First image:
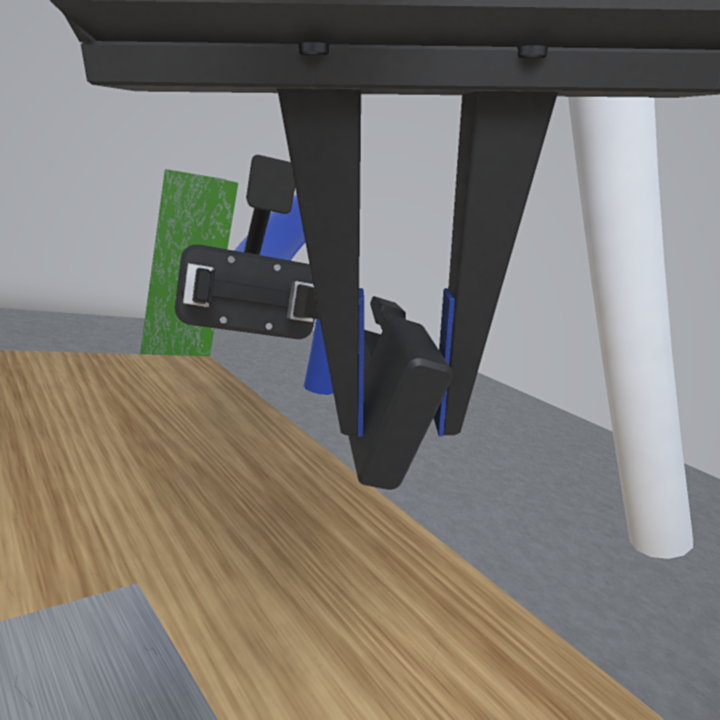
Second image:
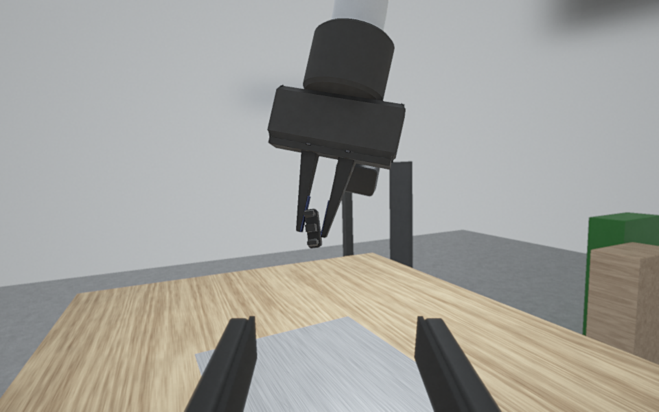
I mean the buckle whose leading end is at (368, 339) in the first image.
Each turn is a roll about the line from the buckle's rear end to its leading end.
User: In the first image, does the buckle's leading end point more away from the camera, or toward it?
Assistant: Away

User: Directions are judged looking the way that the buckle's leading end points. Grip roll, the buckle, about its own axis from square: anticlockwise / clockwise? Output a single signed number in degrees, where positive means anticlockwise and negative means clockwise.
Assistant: -19.9

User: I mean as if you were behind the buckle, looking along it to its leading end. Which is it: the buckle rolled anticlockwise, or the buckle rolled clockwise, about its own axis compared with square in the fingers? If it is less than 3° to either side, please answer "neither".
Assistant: Clockwise

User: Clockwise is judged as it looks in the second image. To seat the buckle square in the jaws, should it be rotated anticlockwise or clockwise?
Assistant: Clockwise
